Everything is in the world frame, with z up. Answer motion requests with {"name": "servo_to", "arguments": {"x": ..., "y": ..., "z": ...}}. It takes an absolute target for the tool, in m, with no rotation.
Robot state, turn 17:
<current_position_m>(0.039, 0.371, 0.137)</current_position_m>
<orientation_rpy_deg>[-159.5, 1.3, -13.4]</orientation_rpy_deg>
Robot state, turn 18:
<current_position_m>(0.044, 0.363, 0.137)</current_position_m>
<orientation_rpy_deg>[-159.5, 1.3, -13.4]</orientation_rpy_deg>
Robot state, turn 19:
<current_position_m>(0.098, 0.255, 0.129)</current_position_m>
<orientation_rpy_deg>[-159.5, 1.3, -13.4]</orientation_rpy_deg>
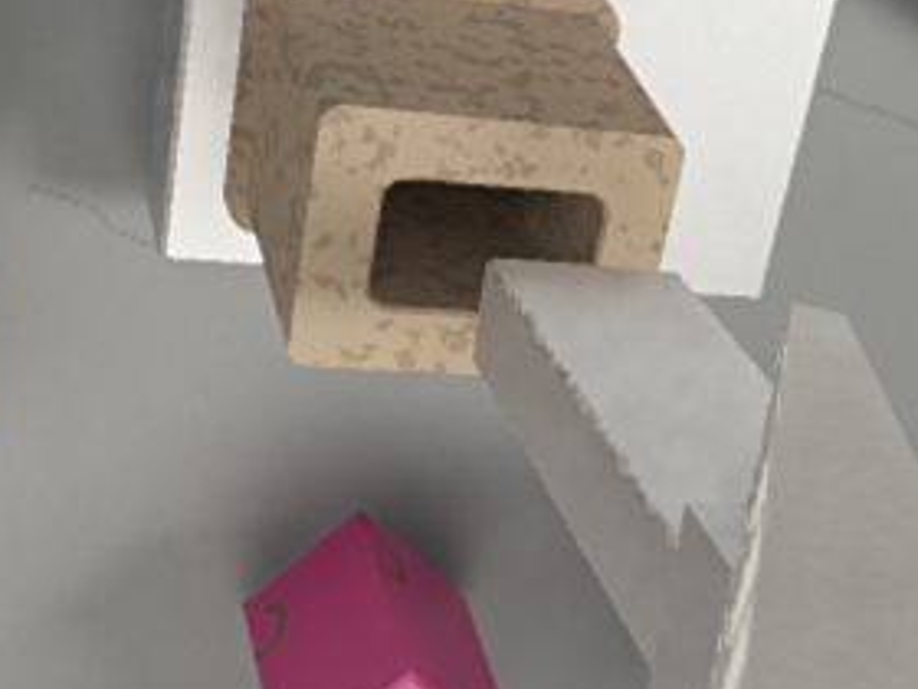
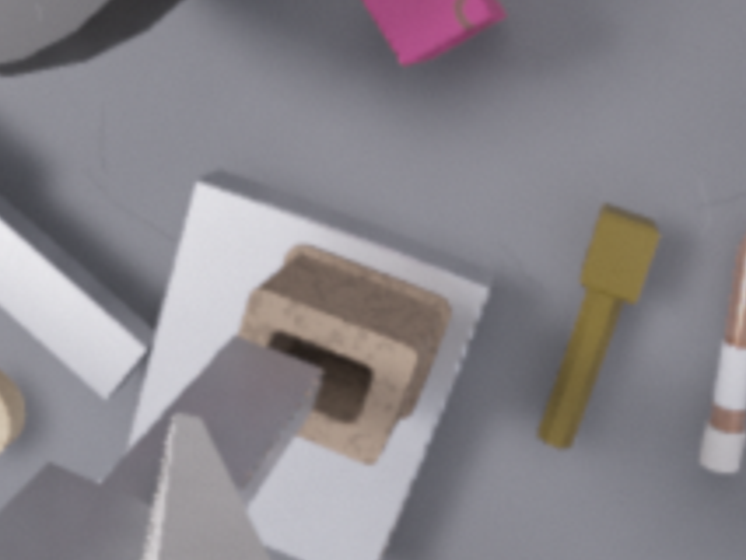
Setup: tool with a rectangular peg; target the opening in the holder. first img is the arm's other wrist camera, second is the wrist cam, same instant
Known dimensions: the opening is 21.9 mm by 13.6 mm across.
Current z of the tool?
0.129
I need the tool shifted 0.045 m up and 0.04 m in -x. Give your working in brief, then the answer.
Now at (0.098, 0.255, 0.129)
Move by (-0.040, 0.000, 0.045)
x: 0.098 - 0.040 = 0.058
y: 0.255 + 0.000 = 0.255
z: 0.129 + 0.045 = 0.174
Answer: {"name": "servo_to", "arguments": {"x": 0.058, "y": 0.255, "z": 0.174}}
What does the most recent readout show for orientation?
[-159.5, 1.3, -13.4]
